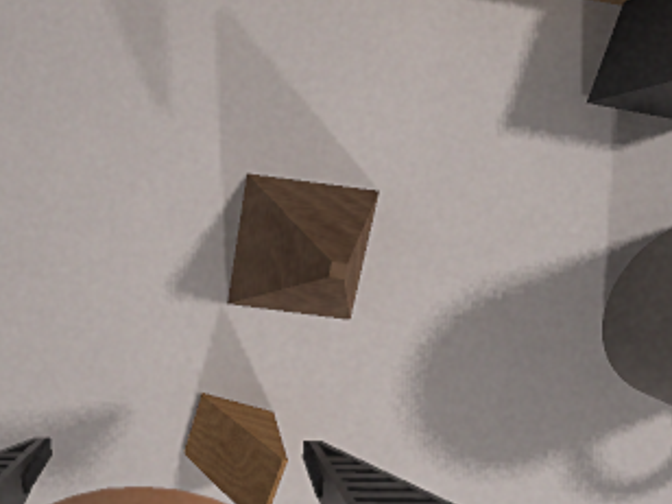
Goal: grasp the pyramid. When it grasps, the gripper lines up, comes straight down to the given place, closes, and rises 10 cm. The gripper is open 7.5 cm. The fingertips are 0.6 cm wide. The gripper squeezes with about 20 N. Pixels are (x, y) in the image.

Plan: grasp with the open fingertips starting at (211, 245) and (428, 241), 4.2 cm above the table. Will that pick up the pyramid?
Yes
